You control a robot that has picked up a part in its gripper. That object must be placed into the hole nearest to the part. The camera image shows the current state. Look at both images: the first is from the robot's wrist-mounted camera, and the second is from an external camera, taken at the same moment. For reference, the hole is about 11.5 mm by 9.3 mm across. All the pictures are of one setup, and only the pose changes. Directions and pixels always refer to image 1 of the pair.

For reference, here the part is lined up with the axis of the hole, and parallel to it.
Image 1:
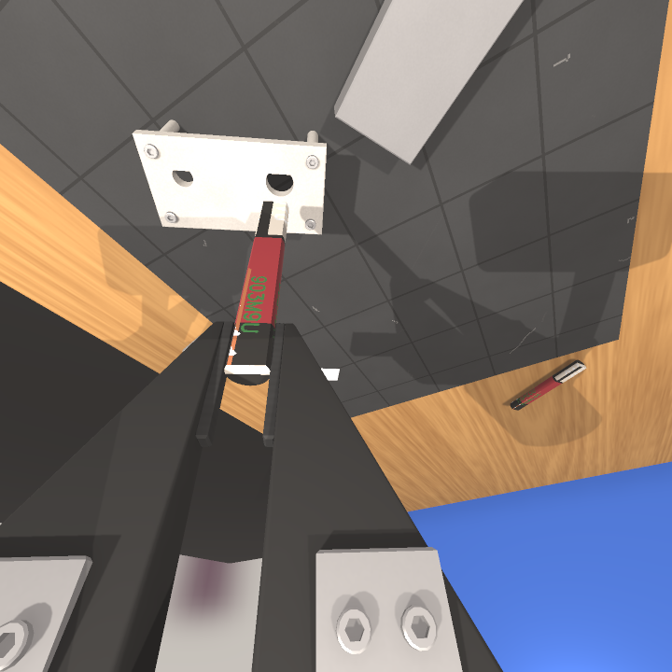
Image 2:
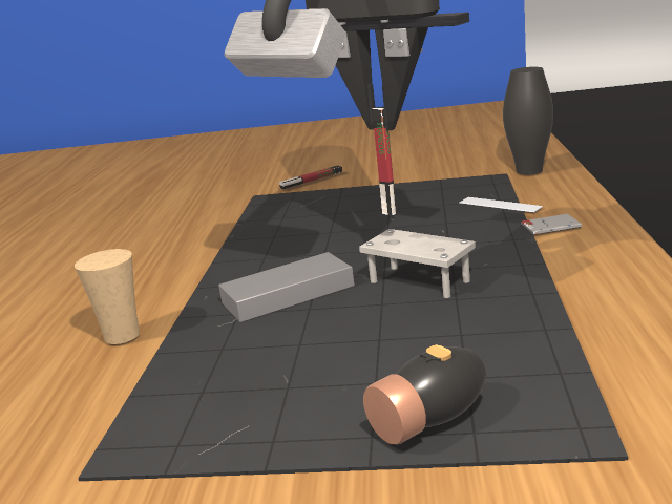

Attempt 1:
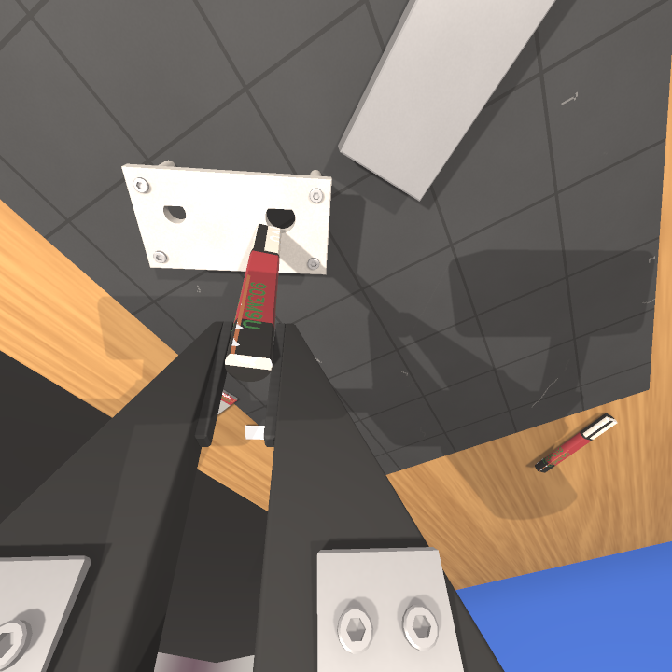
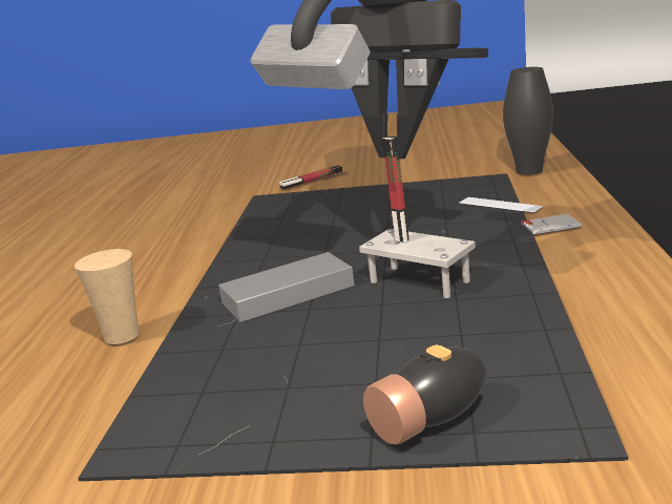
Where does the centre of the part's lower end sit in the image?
(268, 232)

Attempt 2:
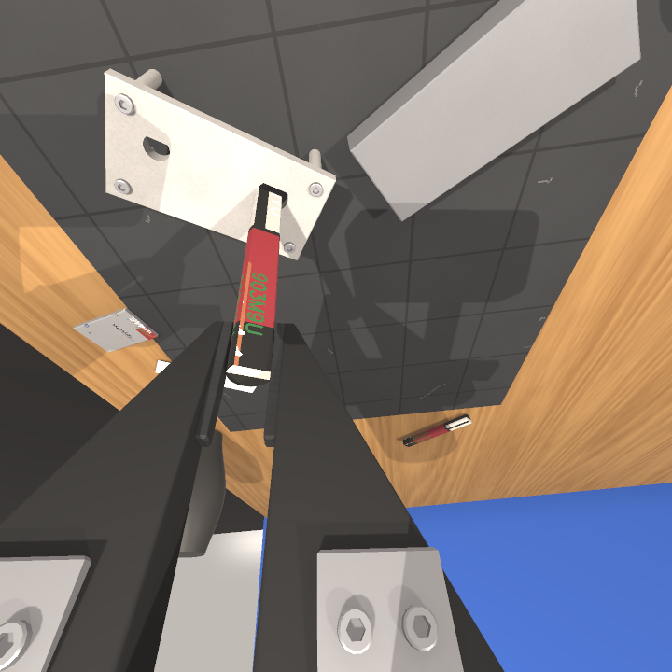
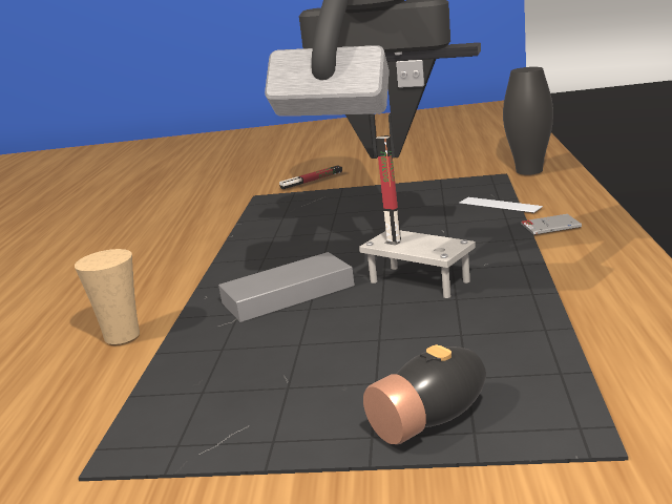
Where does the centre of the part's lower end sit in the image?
(268, 199)
